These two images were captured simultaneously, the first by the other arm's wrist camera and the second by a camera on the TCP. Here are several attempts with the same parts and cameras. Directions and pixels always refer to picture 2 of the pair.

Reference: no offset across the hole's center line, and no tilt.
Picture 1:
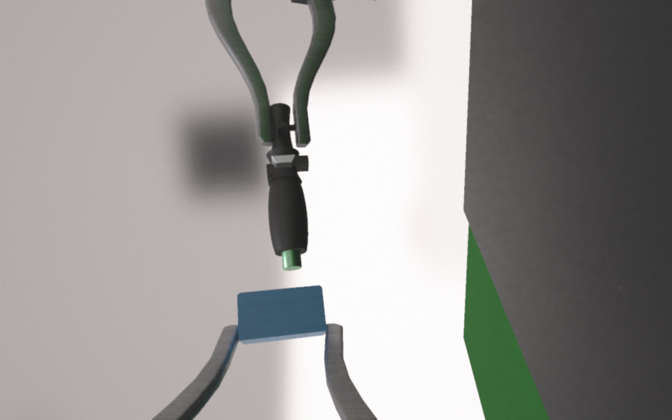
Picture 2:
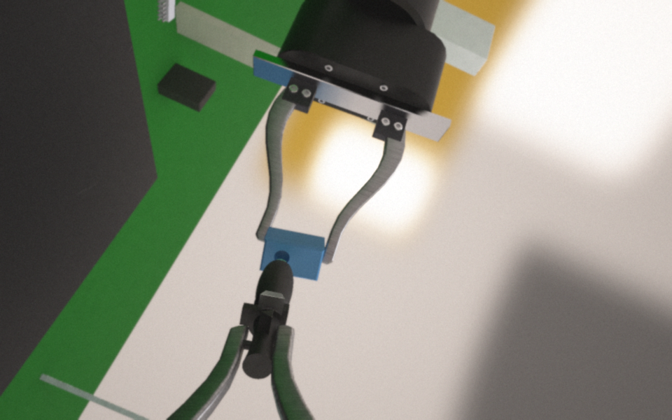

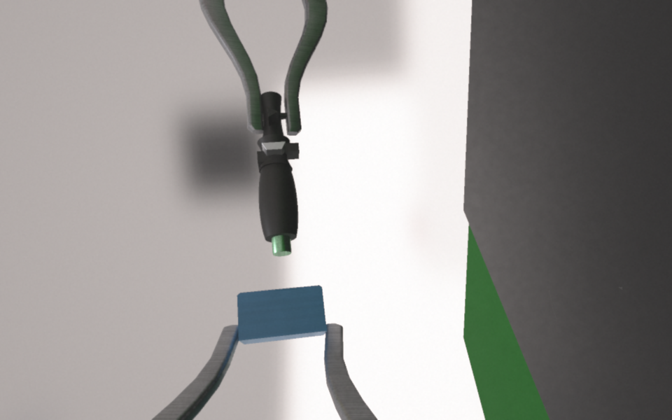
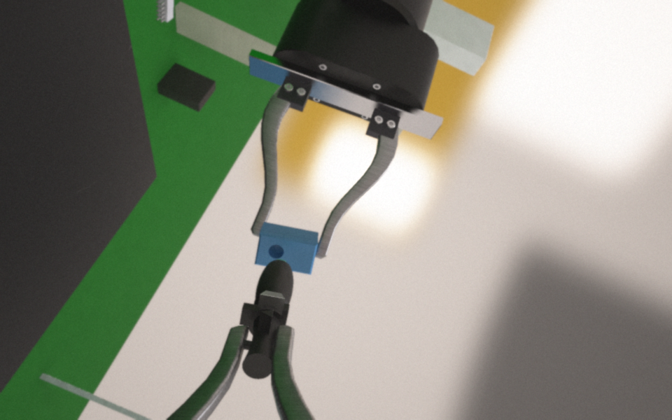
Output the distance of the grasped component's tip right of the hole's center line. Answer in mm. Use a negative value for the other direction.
3.4
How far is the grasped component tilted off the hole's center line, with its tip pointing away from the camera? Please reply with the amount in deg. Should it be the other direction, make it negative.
0.0
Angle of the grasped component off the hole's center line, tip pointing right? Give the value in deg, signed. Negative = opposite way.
0.0
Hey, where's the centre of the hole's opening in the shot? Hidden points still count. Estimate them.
[276, 251]
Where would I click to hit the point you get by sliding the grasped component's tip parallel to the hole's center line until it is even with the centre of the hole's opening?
[282, 252]

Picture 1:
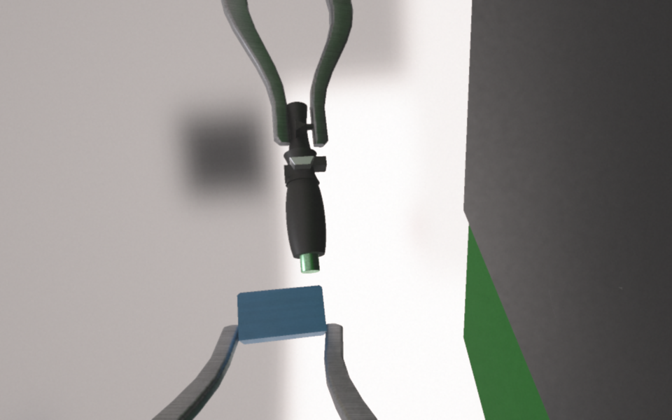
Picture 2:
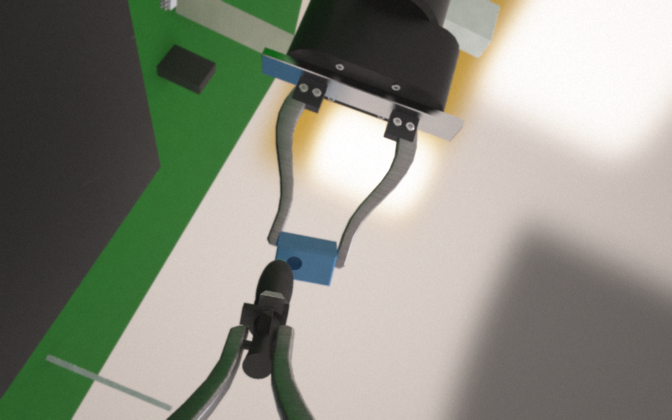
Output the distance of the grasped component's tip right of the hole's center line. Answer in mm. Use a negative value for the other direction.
-6.5
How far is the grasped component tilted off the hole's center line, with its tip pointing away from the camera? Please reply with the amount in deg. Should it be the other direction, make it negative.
2.4
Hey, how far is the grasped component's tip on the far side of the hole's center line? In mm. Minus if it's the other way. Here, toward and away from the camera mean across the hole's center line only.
-1.3
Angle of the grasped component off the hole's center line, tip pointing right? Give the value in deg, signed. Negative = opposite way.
0.4
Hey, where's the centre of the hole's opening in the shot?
[294, 263]
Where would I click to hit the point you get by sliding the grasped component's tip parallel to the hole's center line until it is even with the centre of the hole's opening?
[281, 259]

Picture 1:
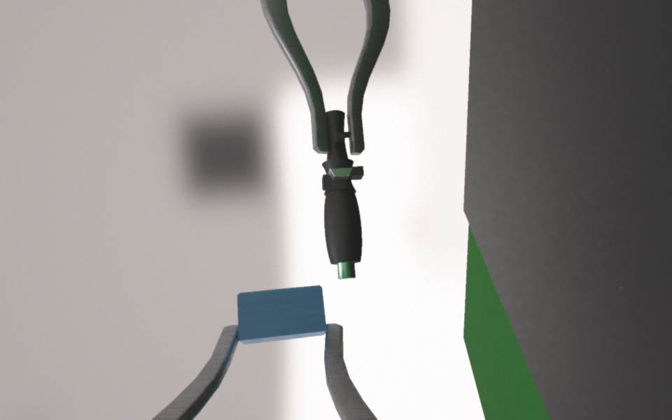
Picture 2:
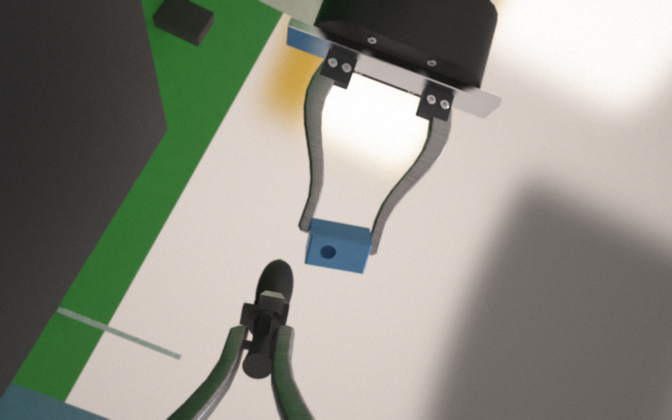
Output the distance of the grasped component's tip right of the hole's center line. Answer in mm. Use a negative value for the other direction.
-22.2
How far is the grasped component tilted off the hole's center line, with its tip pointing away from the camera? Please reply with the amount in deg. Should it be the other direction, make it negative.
8.5
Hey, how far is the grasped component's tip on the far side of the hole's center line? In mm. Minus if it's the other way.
6.5
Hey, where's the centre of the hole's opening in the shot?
[328, 252]
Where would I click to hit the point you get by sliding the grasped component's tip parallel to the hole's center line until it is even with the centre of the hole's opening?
[280, 260]

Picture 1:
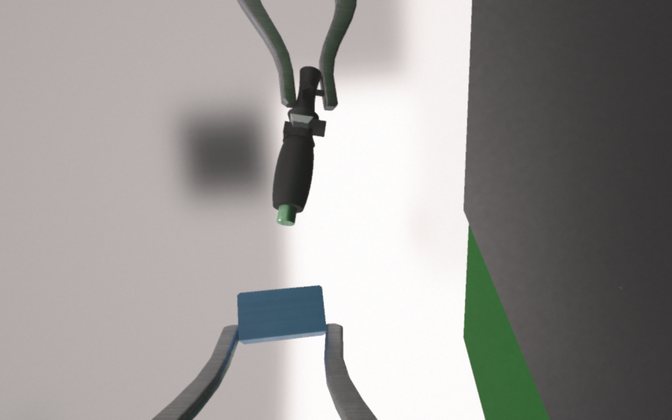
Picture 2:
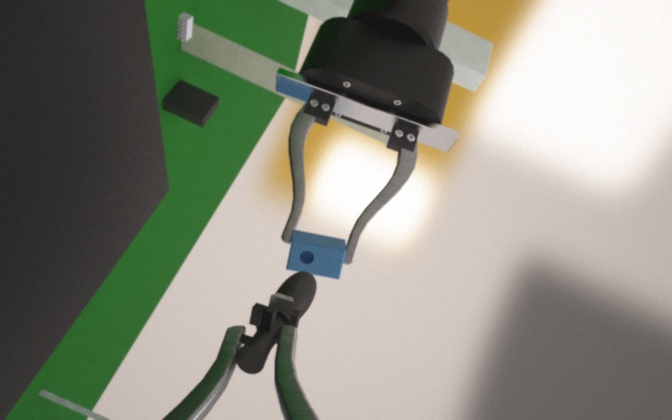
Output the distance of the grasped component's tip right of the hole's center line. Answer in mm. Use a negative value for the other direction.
1.3
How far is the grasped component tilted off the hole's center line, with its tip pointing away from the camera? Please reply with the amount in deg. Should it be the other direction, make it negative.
3.5
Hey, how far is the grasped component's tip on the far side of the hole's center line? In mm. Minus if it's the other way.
-0.9
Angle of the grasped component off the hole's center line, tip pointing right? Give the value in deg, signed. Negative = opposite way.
13.1
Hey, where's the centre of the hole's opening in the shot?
[306, 257]
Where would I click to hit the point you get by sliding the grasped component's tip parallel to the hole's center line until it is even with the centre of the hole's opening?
[309, 256]
